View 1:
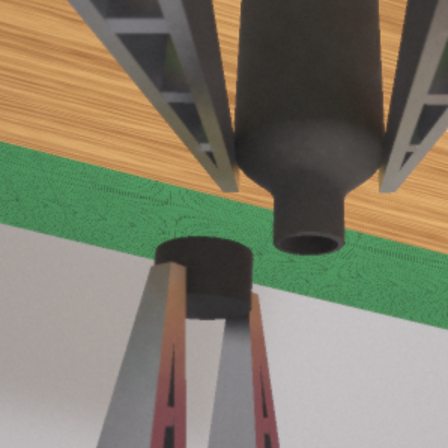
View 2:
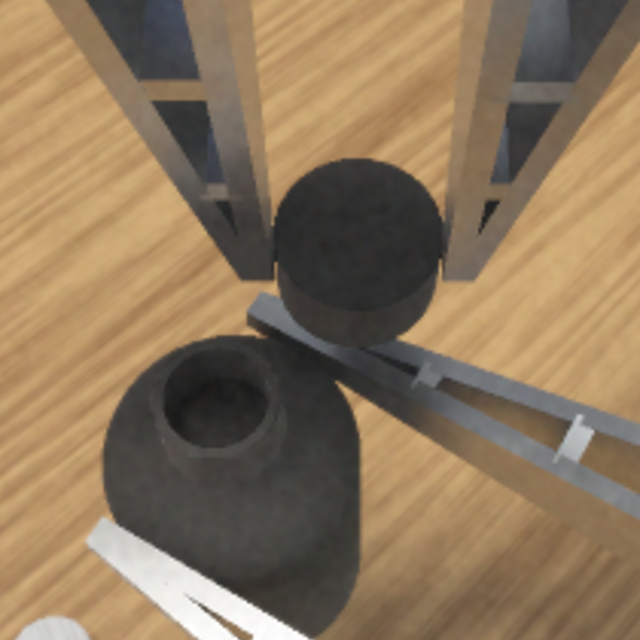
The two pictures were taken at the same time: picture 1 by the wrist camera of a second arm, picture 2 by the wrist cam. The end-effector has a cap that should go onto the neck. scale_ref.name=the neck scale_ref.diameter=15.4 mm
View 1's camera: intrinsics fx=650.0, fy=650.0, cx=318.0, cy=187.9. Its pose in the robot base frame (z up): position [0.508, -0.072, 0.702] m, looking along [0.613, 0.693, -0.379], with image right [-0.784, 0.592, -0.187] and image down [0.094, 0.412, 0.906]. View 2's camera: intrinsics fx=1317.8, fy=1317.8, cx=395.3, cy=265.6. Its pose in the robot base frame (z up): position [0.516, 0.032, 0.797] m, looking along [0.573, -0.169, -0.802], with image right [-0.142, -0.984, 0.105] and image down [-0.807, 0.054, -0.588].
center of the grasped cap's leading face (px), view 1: (205, 252)
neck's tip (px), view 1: (308, 245)
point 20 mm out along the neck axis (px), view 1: (308, 340)
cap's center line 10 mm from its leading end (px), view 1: (201, 301)
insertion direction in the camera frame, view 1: [0.00, -0.92, 0.40]
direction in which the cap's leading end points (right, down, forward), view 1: [-0.01, -0.91, 0.42]
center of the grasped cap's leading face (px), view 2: (356, 274)
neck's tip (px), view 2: (216, 397)
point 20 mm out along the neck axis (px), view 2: (197, 329)
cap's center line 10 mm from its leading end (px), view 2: (358, 237)
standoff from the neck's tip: 4.0 mm
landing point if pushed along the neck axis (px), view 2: (356, 288)
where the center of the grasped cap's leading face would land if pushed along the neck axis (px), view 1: (206, 233)
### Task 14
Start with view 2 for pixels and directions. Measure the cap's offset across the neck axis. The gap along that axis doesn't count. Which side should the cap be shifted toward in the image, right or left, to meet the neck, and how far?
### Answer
Left, 18.4 mm
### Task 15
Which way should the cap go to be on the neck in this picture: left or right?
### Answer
left
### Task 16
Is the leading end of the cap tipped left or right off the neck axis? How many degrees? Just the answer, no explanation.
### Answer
1° left
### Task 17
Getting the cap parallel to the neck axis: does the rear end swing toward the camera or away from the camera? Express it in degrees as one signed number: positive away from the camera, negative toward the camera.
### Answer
1
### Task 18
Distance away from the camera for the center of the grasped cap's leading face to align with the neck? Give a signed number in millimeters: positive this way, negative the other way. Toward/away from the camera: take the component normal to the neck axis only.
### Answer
-11.9
